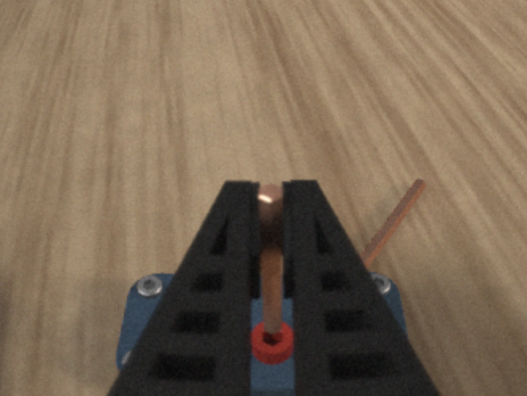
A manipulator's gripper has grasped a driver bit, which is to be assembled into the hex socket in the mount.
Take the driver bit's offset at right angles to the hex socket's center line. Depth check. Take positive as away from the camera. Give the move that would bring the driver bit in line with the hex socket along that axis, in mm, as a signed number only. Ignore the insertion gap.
+2.8
